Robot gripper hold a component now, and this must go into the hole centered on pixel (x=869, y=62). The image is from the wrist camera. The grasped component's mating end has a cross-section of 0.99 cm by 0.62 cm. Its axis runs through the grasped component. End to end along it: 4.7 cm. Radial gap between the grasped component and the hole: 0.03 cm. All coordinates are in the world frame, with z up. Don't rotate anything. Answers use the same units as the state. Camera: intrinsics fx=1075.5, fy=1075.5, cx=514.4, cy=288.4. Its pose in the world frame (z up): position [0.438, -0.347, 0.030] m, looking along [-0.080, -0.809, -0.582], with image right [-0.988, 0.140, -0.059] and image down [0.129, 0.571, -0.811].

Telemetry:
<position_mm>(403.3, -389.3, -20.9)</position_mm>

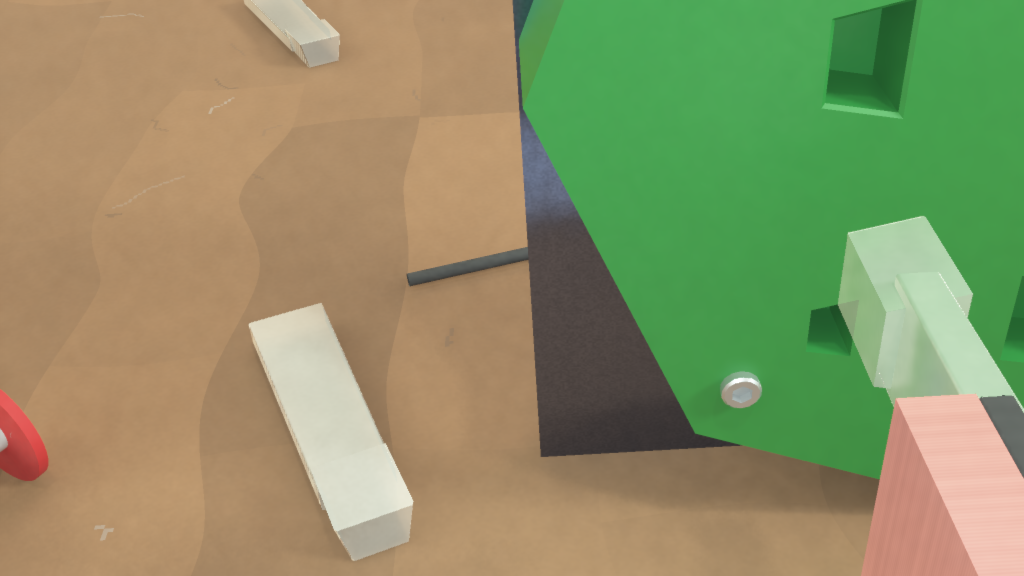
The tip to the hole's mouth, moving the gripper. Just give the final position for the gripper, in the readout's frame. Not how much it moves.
(400.9, -401.1, -7.7)
